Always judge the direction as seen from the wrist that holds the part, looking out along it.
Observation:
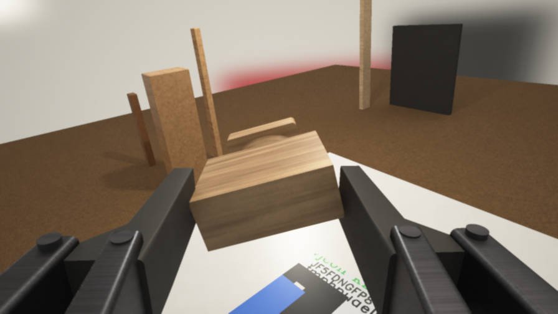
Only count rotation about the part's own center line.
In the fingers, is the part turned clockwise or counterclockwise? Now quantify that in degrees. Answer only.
Counterclockwise, 15°
